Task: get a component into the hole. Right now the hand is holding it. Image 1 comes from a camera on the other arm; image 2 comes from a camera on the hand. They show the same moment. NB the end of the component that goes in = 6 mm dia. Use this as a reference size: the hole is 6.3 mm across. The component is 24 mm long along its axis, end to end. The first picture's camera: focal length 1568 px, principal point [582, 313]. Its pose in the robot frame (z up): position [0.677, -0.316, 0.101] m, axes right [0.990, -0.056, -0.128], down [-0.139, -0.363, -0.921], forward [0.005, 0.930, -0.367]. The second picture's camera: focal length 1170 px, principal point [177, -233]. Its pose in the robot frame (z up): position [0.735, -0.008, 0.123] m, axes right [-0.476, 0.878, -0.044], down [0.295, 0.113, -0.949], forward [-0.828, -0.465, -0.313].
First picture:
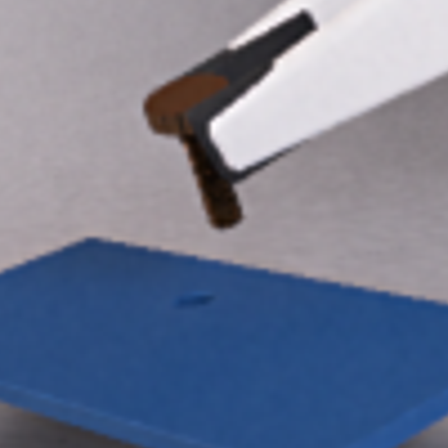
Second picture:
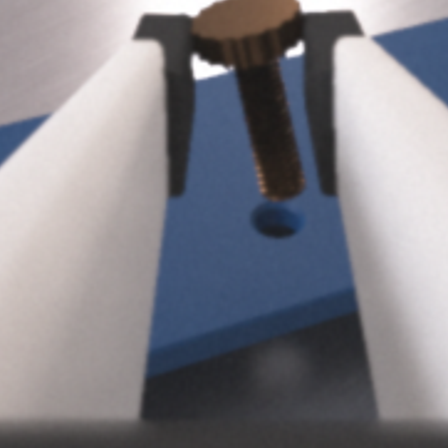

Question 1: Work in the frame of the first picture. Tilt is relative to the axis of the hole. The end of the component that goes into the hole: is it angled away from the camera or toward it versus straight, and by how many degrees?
Away from the camera, 12°
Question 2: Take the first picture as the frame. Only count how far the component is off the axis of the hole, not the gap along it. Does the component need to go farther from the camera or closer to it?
Closer to the camera, by 2.5 mm.
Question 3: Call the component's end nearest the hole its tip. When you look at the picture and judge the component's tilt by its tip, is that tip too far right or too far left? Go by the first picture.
The tip is too far right.
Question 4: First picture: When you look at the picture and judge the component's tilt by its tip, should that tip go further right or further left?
The tip should go further left.
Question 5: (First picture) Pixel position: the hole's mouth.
[194, 299]
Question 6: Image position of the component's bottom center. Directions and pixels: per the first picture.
[227, 221]
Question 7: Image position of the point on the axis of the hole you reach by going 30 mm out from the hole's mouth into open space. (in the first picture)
[154, 128]
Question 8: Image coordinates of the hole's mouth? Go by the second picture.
[277, 219]
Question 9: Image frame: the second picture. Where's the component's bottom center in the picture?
[283, 189]
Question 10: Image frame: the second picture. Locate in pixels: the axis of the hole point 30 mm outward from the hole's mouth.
[273, 25]
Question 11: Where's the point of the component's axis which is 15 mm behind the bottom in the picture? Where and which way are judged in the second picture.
[259, 80]
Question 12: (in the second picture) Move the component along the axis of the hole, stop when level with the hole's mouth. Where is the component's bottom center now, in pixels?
[285, 263]
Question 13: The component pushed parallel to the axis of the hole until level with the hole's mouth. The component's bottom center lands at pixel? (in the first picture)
[241, 284]
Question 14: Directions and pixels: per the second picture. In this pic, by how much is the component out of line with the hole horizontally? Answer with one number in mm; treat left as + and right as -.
-0.9 mm
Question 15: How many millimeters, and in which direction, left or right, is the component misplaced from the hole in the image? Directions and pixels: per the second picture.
0.9 mm, right
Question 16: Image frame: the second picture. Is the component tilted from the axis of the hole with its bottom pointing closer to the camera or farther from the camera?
Closer
